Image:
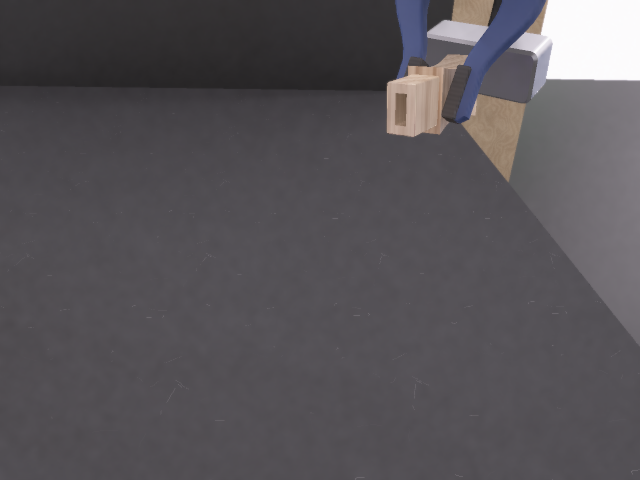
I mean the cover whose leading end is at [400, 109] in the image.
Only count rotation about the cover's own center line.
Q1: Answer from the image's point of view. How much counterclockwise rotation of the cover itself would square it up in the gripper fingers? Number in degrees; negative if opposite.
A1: -6
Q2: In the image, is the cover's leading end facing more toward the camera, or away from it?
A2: Toward
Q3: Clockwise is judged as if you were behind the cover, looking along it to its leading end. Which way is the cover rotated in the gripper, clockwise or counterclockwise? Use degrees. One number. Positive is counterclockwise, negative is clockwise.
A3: -6
